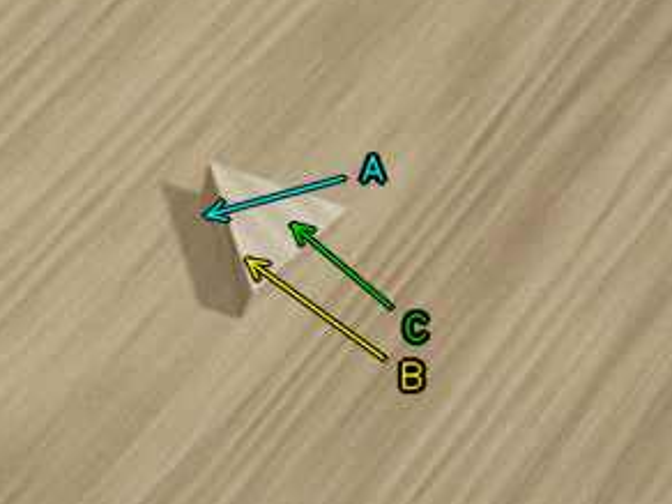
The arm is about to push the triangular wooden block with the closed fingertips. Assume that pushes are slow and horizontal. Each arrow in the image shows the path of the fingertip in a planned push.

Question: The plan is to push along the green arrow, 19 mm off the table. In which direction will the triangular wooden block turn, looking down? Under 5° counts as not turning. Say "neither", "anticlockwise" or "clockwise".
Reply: anticlockwise
